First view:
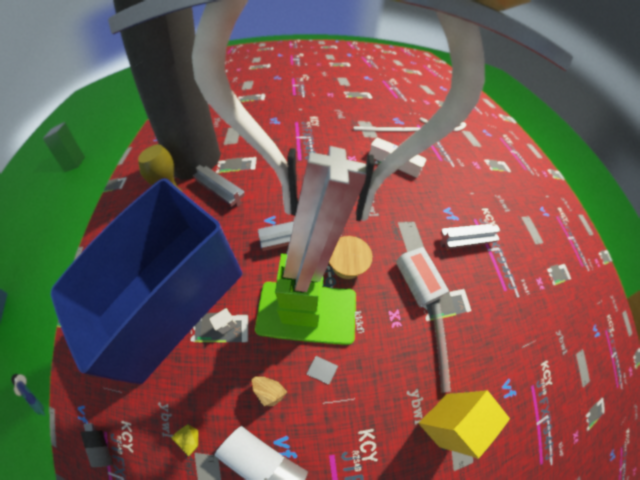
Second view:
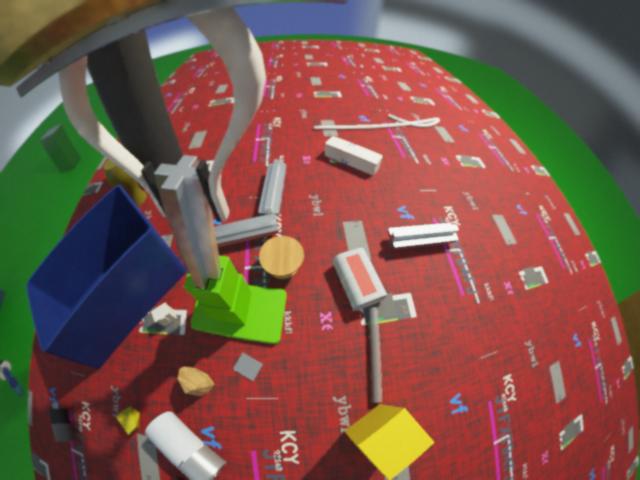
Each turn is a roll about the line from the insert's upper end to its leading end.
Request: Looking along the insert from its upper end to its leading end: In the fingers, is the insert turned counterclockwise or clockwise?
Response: Counterclockwise

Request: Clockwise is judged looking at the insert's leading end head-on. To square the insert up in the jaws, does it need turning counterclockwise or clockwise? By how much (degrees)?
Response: Counterclockwise, 3°
